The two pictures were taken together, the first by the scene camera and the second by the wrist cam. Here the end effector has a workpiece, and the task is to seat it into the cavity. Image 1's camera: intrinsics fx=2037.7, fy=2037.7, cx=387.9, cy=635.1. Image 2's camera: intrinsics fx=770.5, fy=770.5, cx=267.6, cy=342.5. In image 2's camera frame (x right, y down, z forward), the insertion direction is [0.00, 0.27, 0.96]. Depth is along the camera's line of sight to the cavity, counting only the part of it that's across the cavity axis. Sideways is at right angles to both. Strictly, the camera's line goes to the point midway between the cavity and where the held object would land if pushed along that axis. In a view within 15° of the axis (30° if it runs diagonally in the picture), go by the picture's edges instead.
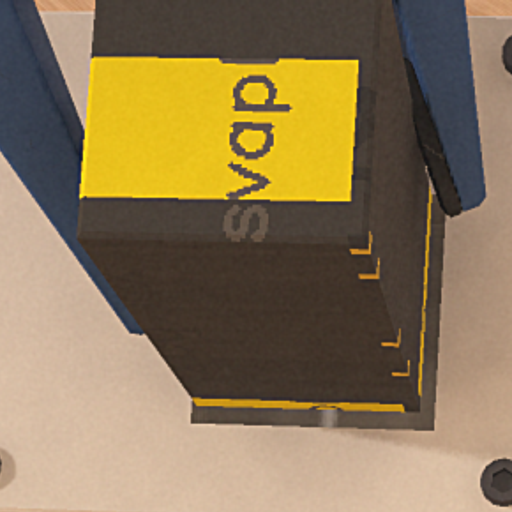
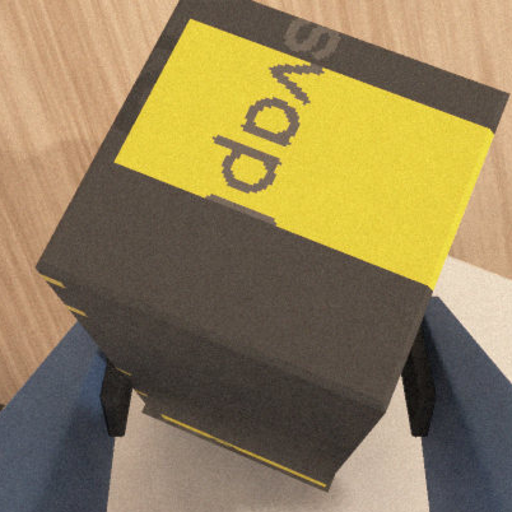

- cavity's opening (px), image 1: (318, 308)
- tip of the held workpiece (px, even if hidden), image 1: (315, 301)
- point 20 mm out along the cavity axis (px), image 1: (295, 252)
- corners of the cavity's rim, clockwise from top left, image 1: (207, 189), (446, 194), (434, 430), (190, 423)
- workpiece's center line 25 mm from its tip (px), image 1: (284, 230)
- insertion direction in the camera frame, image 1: [0.09, 0.15, 0.98]
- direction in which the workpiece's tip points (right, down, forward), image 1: [0.10, 0.15, 0.98]
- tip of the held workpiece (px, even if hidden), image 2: (274, 366)
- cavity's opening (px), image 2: (273, 361)
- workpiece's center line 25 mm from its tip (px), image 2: (275, 316)
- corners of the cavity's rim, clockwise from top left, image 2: (223, 240), (400, 311), (328, 492), (141, 412)
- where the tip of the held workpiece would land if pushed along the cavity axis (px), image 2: (274, 367)
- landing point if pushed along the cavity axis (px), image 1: (315, 302)
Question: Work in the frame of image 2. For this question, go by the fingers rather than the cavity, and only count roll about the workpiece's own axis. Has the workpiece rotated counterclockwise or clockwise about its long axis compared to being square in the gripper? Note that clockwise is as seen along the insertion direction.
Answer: clockwise
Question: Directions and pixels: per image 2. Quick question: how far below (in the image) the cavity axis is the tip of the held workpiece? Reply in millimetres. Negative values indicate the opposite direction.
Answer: 0.9
